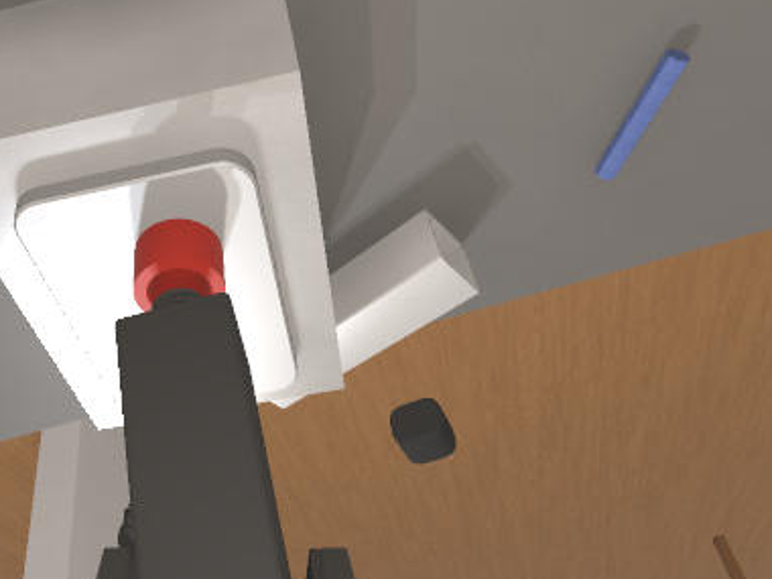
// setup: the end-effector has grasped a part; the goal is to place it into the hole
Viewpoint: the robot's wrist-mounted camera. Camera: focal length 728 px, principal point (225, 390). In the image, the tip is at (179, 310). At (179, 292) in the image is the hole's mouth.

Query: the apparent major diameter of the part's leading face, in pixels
55
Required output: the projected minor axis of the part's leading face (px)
42
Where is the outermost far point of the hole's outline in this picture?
(179, 314)
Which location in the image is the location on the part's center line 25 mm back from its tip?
(189, 377)
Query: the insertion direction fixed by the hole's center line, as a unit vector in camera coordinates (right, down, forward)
[-0.05, -0.80, 0.60]
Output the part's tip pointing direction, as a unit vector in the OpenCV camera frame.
[-0.14, -0.72, 0.68]
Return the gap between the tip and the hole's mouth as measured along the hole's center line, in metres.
0.0063
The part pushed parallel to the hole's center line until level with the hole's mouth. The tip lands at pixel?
(179, 292)
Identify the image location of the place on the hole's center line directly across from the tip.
(179, 309)
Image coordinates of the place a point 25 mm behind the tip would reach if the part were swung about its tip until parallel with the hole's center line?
(181, 385)
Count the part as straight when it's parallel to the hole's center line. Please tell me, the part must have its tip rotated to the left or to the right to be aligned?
To the right.
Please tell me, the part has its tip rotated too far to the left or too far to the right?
Too far to the left.
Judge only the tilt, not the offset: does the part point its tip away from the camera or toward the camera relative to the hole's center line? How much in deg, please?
6° away
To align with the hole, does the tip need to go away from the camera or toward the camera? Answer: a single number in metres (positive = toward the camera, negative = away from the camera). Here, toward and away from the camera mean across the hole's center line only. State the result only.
0.0000
